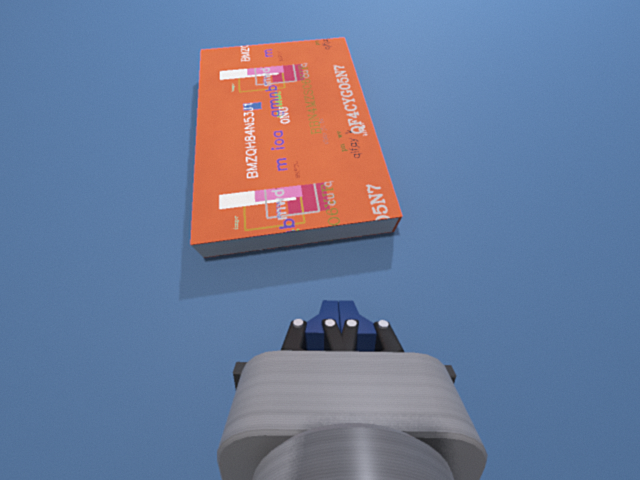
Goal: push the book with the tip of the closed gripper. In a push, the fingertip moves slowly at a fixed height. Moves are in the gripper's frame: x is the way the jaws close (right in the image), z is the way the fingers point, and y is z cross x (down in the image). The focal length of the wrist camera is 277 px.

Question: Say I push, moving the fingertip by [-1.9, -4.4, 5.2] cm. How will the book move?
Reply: It slides along with almost no turn.
